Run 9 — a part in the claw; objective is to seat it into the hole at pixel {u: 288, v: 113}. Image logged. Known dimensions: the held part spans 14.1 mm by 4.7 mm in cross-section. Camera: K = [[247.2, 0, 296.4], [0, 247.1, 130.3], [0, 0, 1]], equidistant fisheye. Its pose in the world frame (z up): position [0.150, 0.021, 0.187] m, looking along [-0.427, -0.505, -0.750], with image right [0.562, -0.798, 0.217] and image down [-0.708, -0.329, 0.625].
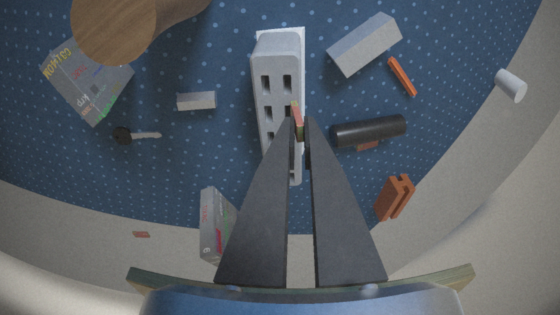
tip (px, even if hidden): x=293, y=108
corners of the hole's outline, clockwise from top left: x=284, y=105, x=292, y=105, x=292, y=122, x=285, y=122
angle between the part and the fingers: 12°
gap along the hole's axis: 0.4 mm
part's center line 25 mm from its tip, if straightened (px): x=293, y=132
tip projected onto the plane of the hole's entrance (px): x=293, y=108
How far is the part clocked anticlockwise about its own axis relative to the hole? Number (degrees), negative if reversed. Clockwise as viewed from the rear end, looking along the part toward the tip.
0
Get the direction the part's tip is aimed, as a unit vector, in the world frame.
[0.03, -0.05, -1.00]
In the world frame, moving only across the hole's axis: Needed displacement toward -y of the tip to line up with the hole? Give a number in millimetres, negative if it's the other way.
-0.2
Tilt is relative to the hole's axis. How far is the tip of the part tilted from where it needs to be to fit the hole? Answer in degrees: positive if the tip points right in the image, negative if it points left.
-9°
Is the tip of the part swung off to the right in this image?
No.
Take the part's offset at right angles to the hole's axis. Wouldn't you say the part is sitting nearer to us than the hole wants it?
Yes
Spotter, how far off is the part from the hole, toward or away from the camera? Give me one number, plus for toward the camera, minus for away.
+4.9 mm
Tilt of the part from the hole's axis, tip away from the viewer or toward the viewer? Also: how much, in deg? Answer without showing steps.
away, 1°
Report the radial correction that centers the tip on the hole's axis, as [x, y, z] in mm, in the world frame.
[-5.9, 0.2, -0.8]
